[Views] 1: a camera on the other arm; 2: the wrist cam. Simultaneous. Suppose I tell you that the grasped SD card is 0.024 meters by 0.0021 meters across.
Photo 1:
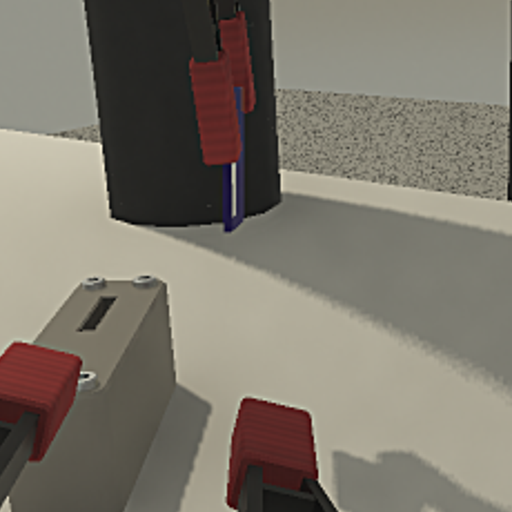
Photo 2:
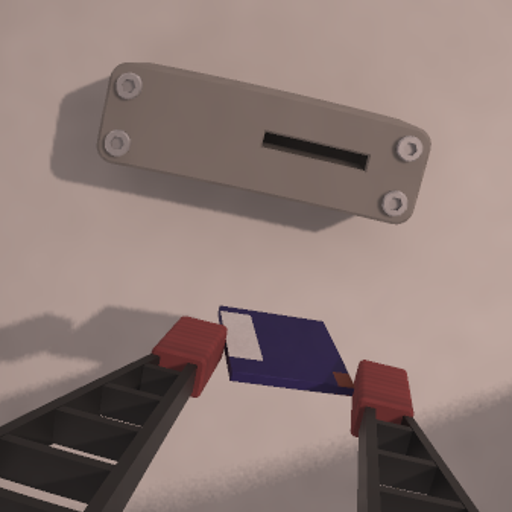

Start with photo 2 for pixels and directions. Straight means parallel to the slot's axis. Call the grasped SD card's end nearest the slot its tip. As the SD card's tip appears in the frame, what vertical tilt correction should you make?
Tip tilted down
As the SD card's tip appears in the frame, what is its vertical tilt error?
Tip tilted up
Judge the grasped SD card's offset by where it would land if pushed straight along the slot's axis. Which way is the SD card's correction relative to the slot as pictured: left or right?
Right
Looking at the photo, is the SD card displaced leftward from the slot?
Yes
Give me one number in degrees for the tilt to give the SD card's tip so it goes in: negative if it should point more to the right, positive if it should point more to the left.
-7°
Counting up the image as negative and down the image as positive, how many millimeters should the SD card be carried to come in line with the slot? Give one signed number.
-34.2 mm
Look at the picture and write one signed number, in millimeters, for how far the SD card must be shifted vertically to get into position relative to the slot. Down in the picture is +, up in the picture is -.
-34.2 mm
